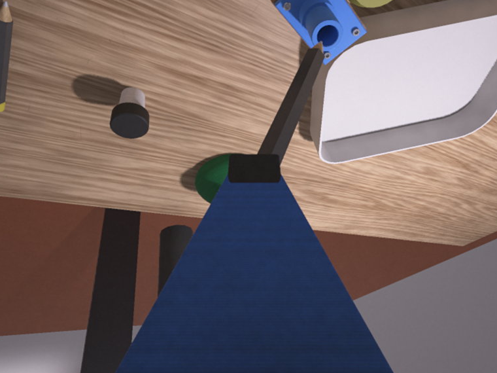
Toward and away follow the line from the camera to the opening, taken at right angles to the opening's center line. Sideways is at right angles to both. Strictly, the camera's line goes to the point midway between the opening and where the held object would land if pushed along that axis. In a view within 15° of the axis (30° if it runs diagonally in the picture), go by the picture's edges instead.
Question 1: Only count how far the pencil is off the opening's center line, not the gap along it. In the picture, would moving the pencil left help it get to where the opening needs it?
No
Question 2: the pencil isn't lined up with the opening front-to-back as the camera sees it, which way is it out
forward, toward the camera
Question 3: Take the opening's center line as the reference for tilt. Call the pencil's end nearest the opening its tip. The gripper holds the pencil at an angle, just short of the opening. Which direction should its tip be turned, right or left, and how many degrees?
Left, 23.4 degrees
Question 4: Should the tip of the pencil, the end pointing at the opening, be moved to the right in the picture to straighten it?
No
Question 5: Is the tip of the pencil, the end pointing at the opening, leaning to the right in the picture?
Yes
